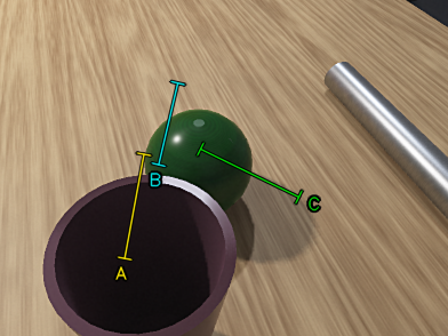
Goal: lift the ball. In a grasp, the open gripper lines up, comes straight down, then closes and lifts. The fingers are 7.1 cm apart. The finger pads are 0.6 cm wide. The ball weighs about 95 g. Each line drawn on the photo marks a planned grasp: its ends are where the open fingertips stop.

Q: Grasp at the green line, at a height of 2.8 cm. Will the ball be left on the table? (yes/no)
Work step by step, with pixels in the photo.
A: Open fingertips: (200, 149) and (298, 197)
Way in: a finger hits the ball at (198, 110).
Answer: yes
